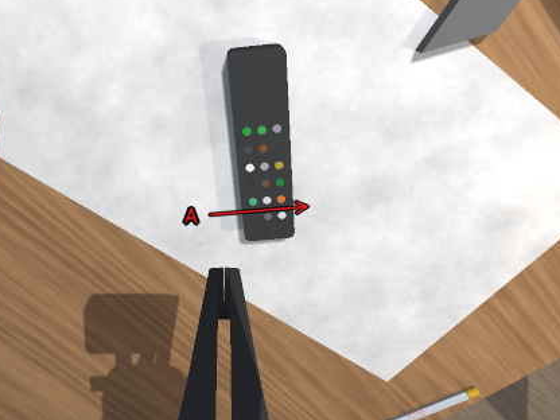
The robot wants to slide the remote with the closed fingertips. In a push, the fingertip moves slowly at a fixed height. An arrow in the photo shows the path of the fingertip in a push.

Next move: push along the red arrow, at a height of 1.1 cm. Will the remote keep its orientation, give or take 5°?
No.
